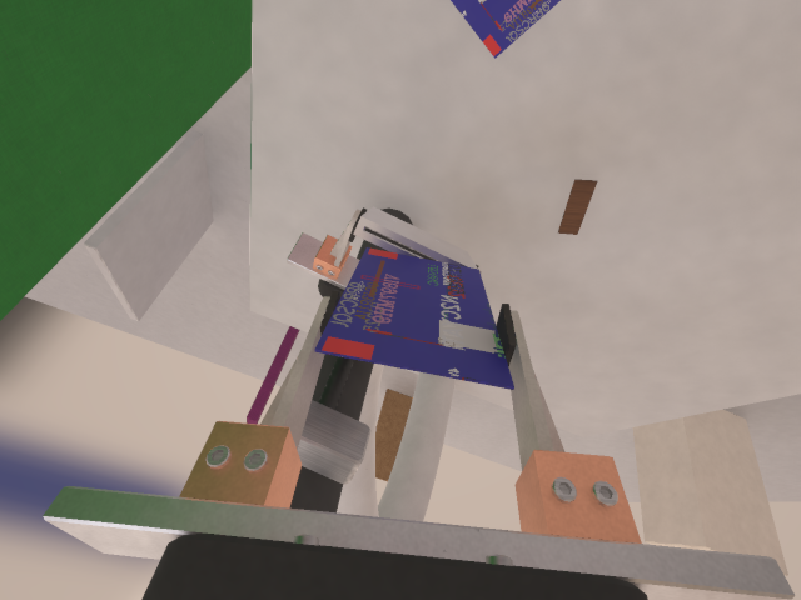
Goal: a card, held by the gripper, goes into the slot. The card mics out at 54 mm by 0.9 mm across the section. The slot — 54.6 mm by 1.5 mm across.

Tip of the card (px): [422, 259]
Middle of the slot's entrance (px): [417, 253]
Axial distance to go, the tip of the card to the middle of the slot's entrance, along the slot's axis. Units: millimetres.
Can't tell exactly from nearly end-on: probably 0 to 13 mm. A side view would help.
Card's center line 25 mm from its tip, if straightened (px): [423, 272]
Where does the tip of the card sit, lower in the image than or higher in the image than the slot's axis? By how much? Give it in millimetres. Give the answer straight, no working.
2 mm lower
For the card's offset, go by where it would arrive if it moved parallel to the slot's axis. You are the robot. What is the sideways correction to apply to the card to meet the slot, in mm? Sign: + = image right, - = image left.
-3 mm
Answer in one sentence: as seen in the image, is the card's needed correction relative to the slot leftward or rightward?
Its needed correction is leftward.
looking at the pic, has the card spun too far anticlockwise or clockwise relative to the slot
anticlockwise
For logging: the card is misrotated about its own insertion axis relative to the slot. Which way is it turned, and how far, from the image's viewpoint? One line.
counterclockwise 15 degrees
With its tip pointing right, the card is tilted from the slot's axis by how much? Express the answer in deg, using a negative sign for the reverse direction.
+2
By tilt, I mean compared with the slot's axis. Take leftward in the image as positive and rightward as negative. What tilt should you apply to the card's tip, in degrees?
2°
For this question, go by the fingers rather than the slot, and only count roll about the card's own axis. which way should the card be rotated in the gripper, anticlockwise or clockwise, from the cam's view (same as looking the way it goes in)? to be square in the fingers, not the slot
anticlockwise
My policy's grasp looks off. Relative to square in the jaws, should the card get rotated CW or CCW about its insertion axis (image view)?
CCW
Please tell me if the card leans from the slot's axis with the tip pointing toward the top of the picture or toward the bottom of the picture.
Up
